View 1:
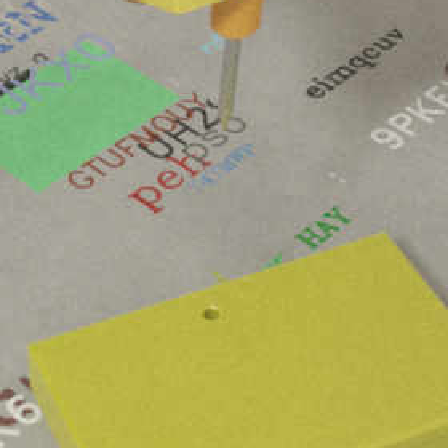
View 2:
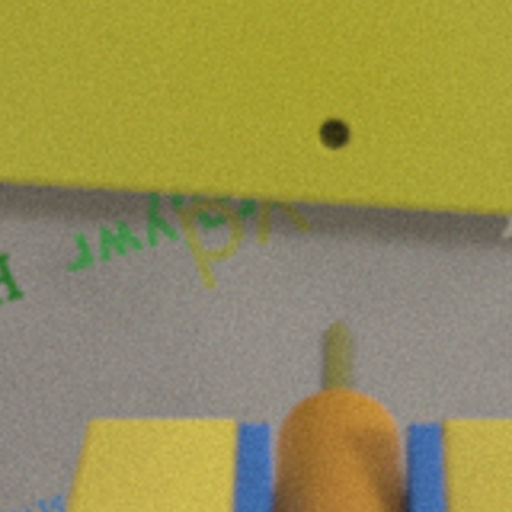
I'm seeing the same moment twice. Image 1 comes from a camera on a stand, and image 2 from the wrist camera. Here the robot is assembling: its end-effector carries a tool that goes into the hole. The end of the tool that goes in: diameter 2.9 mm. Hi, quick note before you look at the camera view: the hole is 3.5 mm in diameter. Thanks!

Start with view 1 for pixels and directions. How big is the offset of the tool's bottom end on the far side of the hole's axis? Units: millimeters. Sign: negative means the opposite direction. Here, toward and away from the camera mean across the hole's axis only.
2.0
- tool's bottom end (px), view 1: (223, 130)
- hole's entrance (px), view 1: (211, 313)
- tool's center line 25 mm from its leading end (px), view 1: (235, 16)
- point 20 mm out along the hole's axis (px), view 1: (217, 248)
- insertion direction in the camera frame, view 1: [0.07, 0.60, 0.80]
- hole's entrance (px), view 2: (333, 135)
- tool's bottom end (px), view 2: (338, 322)
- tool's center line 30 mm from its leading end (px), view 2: (338, 485)
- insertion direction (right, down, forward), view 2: [-0.01, -0.46, 0.89]
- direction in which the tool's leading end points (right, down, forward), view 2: [0.00, -0.46, 0.89]
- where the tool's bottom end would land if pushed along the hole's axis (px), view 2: (333, 157)
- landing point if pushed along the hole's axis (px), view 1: (206, 305)
